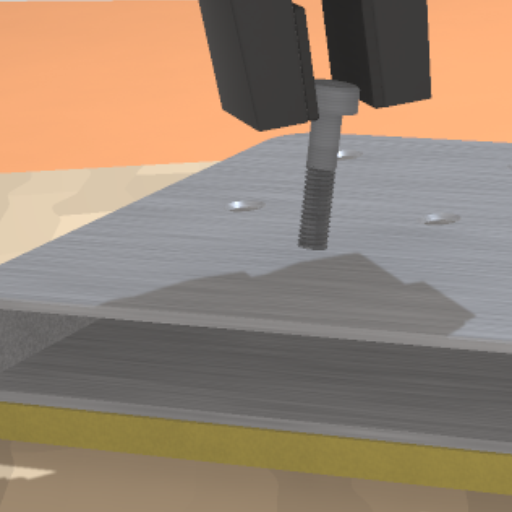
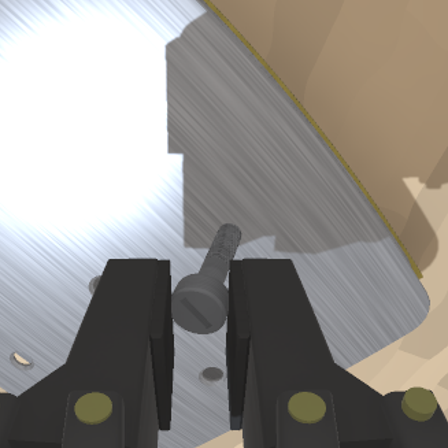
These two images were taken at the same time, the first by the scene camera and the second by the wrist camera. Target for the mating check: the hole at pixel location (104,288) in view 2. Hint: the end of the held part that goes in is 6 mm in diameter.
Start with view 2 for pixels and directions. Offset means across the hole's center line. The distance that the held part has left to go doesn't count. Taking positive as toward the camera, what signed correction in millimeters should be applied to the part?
-28.7 mm

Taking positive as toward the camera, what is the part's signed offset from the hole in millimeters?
+28.7 mm

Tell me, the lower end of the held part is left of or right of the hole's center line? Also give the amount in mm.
29.1 mm right

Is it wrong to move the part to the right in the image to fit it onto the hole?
Yes

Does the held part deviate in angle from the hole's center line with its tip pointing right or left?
Right

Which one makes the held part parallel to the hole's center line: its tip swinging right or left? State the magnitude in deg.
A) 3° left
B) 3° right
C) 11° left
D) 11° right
C

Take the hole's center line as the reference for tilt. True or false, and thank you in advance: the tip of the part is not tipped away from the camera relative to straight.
True
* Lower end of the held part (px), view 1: [312, 247]
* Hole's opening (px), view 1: [439, 219]
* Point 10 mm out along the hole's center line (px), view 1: [436, 172]
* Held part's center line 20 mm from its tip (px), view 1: [323, 145]
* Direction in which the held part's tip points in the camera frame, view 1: [-0.14, 0.97, 0.21]
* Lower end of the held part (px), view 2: [230, 233]
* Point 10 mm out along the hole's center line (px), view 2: [96, 310]
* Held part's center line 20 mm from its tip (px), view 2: [211, 278]
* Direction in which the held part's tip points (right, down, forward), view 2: [0.23, -0.60, 0.77]
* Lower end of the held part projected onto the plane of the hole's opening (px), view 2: [230, 224]
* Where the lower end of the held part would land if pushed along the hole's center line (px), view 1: [314, 270]
